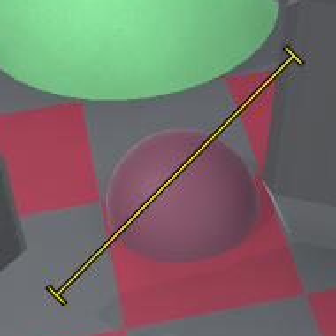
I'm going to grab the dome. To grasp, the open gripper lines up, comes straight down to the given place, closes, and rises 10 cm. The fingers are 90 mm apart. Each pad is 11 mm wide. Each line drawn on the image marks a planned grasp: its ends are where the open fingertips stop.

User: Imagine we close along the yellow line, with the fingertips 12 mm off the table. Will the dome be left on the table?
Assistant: Yes
